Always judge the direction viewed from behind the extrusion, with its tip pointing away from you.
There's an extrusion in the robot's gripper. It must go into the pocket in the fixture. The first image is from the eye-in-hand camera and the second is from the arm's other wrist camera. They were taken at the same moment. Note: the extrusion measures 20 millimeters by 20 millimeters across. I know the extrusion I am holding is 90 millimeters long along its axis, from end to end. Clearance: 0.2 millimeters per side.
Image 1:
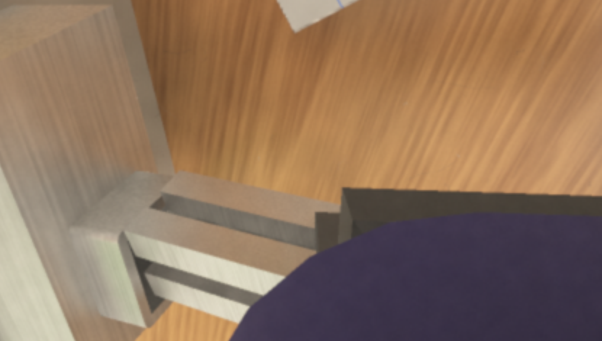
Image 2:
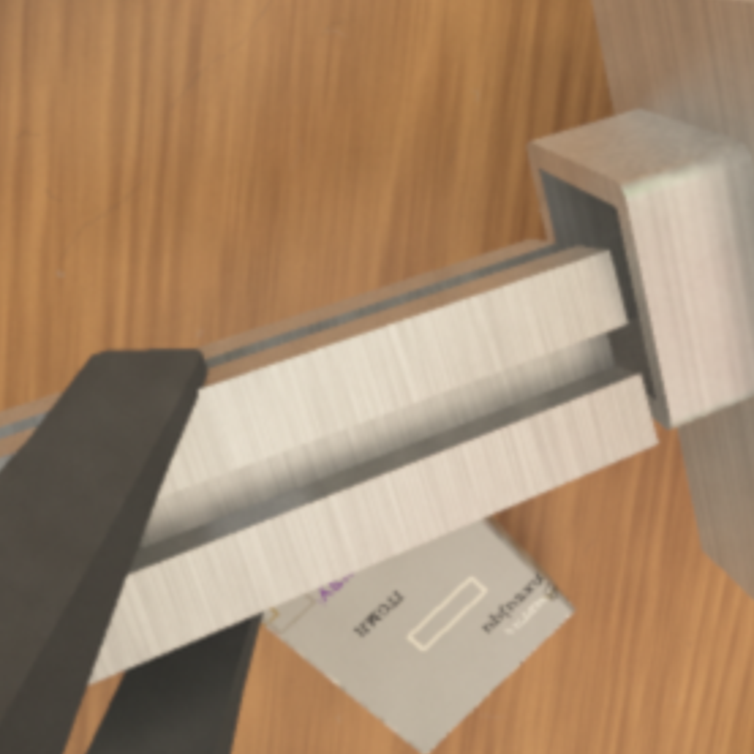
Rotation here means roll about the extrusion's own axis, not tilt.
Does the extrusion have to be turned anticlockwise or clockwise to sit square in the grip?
Clockwise

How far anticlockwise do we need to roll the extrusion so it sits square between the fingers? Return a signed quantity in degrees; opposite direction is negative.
-25
